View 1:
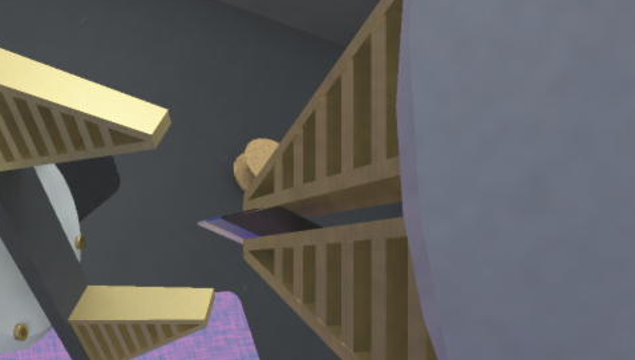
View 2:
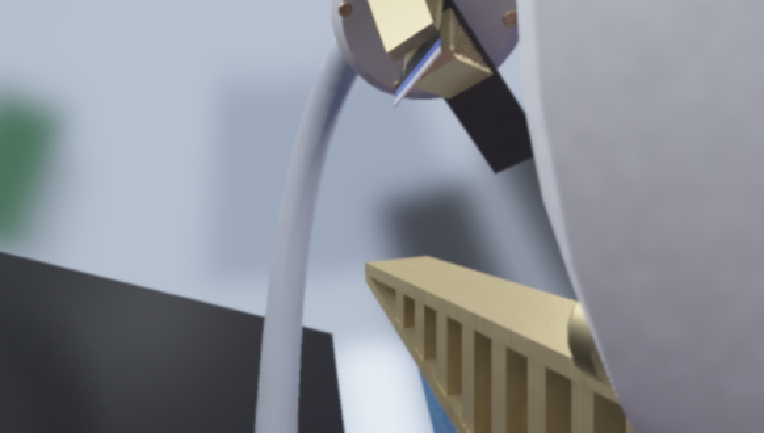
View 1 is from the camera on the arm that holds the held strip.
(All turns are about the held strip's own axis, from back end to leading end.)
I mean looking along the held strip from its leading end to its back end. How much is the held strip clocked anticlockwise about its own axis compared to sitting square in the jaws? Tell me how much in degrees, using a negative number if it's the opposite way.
20
